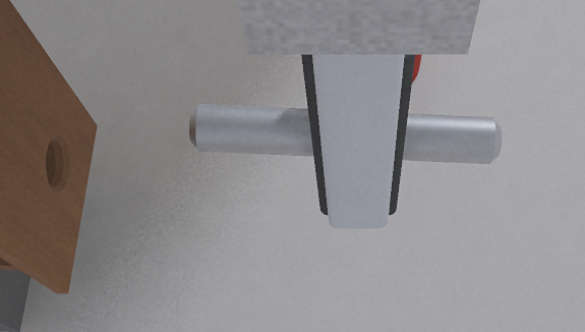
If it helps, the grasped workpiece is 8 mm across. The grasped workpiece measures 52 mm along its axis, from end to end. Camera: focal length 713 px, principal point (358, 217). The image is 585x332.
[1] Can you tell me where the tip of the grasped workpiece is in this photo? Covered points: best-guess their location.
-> (192, 127)
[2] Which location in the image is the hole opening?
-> (58, 163)
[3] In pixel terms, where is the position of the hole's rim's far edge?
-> (67, 163)
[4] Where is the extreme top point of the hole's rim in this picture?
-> (58, 139)
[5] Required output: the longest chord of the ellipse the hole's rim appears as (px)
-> 48 px
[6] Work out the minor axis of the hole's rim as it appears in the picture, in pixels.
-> 20 px
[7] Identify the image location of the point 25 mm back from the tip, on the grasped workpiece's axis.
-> (340, 134)
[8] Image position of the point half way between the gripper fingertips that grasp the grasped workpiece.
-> (358, 148)
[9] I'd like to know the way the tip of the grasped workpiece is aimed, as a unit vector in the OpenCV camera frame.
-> [-1.00, -0.04, -0.02]
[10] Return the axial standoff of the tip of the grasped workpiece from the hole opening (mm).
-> 23.2 mm
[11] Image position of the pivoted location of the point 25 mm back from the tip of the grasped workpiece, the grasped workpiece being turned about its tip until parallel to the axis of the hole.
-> (340, 132)
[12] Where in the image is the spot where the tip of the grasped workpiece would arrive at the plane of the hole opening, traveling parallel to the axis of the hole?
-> (54, 122)
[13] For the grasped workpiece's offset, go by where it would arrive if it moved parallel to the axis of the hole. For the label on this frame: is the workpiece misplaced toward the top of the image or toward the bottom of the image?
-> Top
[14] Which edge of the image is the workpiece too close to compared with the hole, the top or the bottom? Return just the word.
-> top
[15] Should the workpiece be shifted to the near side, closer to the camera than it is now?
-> No
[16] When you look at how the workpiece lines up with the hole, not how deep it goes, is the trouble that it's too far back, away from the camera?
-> No
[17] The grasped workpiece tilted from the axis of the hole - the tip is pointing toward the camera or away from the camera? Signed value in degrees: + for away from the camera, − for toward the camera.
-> -1
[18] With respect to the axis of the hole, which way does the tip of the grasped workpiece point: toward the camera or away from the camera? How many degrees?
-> toward, 1 degree
